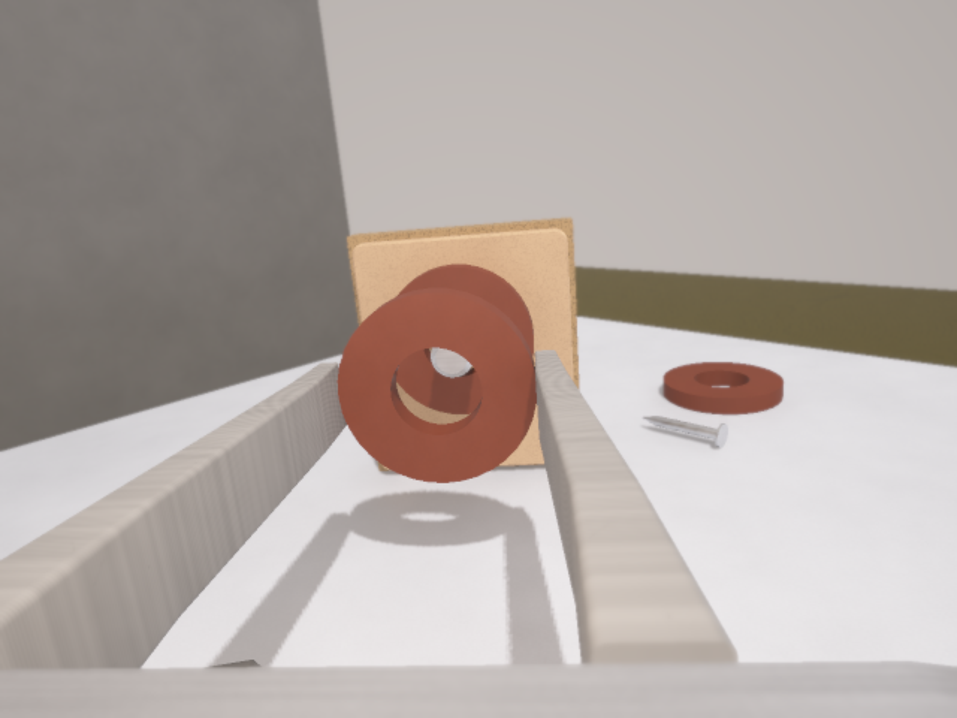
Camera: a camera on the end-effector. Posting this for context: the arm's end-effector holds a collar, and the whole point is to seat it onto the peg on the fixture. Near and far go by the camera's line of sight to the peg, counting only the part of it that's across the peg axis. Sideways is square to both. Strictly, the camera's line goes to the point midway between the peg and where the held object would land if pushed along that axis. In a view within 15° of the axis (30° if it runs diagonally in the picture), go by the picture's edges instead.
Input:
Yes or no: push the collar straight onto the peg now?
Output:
Yes. It's lined up and straight, so slide it straight on.
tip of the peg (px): (451, 358)
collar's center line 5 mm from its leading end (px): (437, 388)
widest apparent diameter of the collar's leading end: 192 px
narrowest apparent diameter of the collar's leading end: 179 px
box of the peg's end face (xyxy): [435, 343, 467, 373]
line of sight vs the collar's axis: 20°
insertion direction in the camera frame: [0.08, -0.29, 0.95]
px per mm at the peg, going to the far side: 2.7
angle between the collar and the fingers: 1°
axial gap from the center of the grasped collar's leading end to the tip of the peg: 0.0321 m
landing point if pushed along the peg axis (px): (452, 353)
